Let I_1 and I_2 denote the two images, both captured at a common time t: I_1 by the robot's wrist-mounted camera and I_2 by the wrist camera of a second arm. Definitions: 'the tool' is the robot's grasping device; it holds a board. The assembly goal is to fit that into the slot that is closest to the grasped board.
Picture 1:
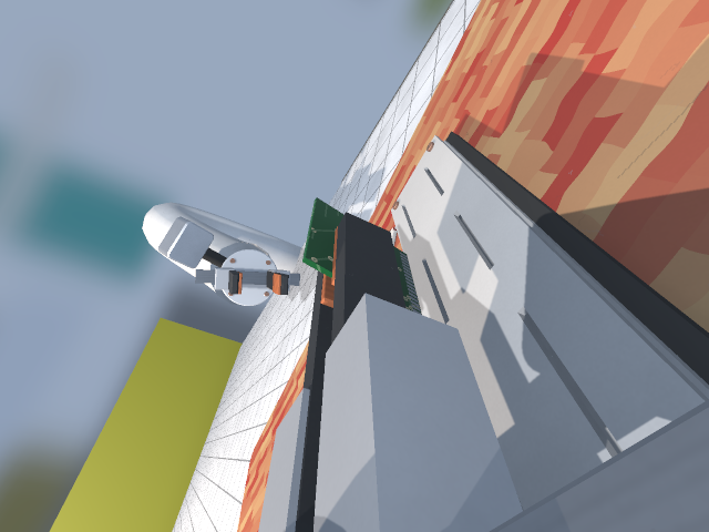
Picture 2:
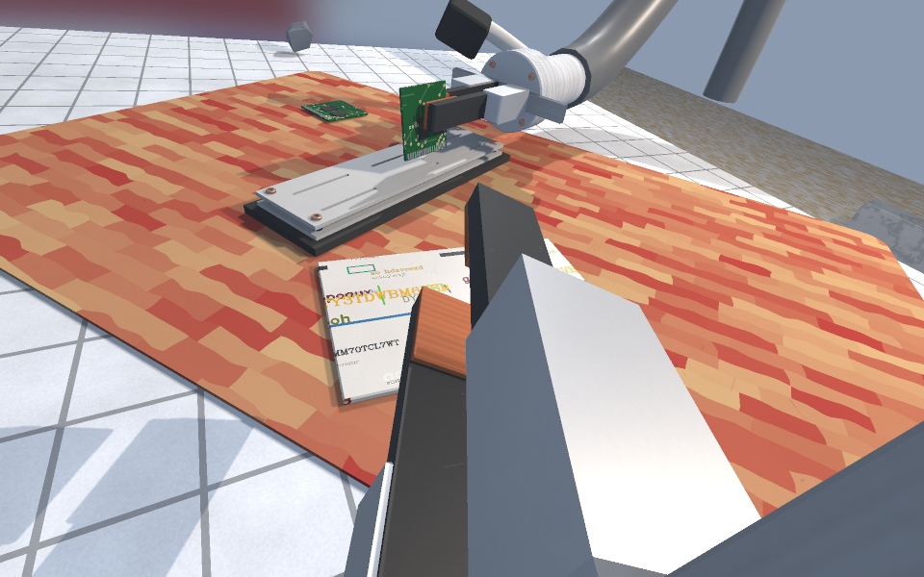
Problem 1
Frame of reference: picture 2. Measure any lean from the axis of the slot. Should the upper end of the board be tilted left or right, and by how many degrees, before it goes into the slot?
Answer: Right, 6.8 degrees

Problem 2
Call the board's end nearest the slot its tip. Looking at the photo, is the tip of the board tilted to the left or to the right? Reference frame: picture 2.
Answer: To the right.

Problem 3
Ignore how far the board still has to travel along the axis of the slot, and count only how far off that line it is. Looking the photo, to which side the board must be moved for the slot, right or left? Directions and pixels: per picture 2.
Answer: Left

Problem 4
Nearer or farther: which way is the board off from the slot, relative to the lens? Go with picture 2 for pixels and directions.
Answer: Farther

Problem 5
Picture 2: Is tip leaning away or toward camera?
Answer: toward

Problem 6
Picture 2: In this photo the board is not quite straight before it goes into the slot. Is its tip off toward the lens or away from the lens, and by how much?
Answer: Toward the lens, 5.7°

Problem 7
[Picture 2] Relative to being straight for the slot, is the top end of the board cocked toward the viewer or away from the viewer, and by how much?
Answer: Away from the viewer, 5.7°
